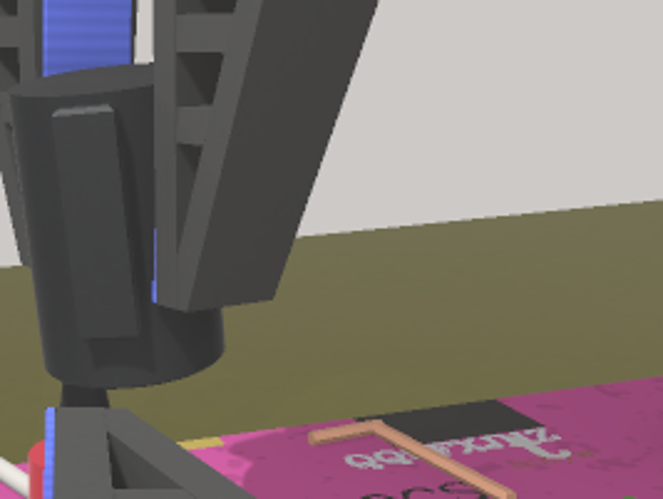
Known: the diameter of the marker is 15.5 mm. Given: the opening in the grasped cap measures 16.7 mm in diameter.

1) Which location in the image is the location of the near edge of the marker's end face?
[82, 377]
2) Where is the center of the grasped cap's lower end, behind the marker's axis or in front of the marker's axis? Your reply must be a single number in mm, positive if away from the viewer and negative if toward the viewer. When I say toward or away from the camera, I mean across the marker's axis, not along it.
-5.0
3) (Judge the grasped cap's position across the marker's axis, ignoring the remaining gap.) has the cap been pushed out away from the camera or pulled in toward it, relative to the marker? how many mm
pulled in toward the camera, 5.0 mm
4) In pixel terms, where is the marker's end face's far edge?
[83, 366]
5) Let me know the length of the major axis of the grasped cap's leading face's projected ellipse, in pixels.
181 px
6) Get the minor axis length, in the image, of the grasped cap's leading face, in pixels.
61 px
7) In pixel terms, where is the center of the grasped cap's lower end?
[134, 356]
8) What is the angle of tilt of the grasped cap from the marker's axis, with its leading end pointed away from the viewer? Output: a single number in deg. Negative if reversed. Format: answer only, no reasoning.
3
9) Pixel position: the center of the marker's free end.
[83, 372]
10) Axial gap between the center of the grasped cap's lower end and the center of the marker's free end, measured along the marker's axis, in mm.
3.1 mm
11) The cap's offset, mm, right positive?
6.0 mm
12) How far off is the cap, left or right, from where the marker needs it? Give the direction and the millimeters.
6.0 mm right
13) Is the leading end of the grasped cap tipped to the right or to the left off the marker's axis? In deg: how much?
right, 4 degrees
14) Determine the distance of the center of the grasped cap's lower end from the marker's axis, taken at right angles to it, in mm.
7.8 mm
